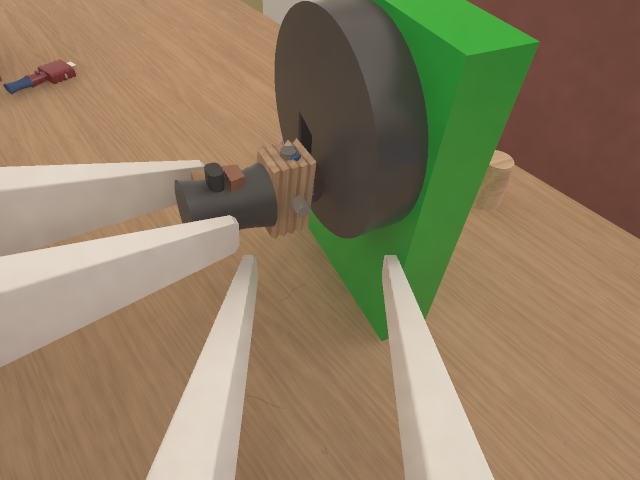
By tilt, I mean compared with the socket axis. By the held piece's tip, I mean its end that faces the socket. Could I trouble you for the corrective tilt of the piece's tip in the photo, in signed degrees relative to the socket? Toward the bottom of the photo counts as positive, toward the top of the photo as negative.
-2°
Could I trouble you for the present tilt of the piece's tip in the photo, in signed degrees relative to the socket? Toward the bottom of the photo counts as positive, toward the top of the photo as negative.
+2°
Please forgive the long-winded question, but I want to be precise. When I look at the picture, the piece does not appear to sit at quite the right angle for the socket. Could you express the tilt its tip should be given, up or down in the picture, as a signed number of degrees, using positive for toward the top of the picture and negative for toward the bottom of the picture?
+2°
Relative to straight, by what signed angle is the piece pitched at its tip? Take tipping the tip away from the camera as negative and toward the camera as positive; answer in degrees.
-4°
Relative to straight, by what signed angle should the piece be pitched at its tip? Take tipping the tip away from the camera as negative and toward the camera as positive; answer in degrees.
+4°
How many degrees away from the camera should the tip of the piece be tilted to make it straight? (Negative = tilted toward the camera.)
-4°
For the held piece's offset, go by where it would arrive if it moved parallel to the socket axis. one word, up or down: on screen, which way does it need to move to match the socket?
up
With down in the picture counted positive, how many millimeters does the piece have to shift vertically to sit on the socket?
-15 mm
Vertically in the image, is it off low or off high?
Low
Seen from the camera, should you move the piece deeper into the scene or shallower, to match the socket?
Deeper
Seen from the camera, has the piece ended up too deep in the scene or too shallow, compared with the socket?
Too shallow
